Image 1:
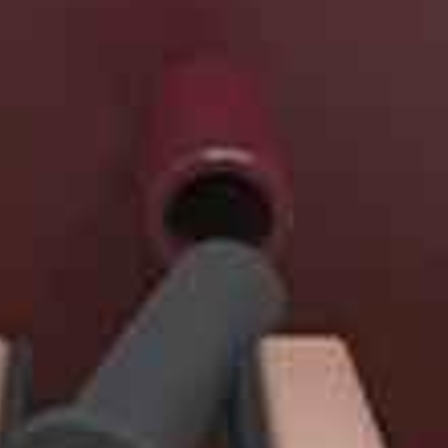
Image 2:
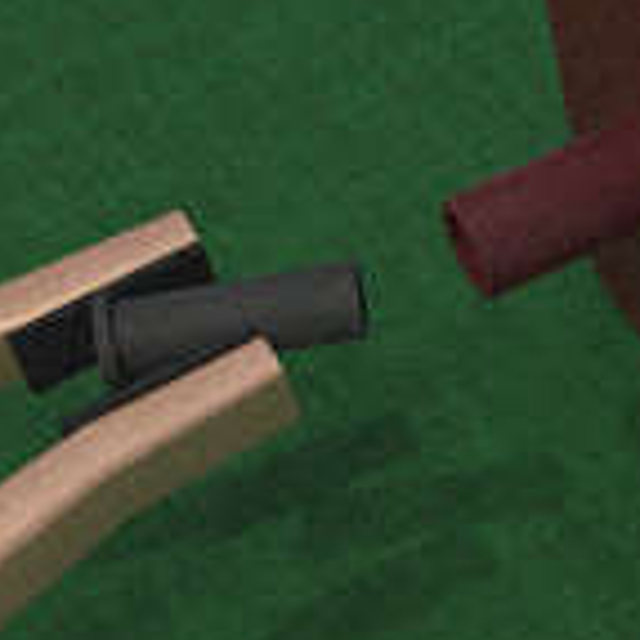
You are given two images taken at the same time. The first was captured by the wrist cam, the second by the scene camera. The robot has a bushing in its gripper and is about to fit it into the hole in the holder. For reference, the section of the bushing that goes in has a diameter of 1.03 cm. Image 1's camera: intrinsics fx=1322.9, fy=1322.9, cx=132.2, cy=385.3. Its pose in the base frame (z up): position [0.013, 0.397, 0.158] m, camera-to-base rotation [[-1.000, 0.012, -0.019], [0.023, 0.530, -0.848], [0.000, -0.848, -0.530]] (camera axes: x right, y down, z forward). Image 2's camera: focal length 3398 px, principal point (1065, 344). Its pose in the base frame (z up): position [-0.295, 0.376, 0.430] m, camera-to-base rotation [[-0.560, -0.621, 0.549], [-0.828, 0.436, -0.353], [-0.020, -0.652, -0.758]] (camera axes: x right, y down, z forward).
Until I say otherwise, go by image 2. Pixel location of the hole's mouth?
(465, 251)

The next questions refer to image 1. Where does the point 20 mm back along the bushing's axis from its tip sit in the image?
(151, 410)

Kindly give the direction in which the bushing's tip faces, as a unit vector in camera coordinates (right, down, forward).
[0.35, -0.51, 0.79]

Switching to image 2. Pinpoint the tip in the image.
(361, 298)

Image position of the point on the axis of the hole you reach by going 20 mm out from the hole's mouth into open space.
(325, 314)

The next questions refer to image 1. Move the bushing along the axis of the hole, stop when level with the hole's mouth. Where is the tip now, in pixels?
(218, 222)

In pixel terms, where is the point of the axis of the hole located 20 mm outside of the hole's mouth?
(231, 320)

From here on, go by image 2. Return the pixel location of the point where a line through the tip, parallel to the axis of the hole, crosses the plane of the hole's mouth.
(465, 250)

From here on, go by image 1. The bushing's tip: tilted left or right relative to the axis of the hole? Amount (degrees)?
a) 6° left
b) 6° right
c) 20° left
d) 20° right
d

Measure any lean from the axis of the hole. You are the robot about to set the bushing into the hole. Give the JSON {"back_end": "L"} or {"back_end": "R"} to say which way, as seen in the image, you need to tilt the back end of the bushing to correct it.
{"back_end": "R"}

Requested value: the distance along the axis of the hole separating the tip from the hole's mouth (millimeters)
15 mm

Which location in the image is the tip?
(227, 293)

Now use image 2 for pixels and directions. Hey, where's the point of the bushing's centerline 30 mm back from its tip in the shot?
(128, 340)

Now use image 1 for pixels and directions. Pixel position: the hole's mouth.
(218, 222)

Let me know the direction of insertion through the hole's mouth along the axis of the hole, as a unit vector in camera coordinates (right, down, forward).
[0.00, -0.53, 0.85]
